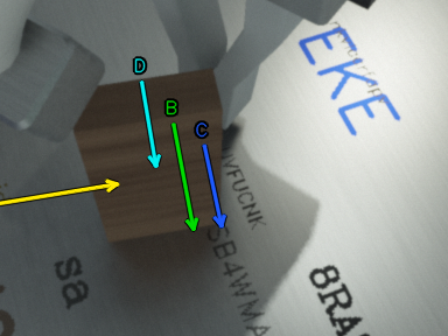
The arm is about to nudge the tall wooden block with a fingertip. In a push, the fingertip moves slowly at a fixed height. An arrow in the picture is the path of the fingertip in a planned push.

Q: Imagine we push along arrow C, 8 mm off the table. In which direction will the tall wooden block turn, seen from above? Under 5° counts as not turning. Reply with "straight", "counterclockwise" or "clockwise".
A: clockwise
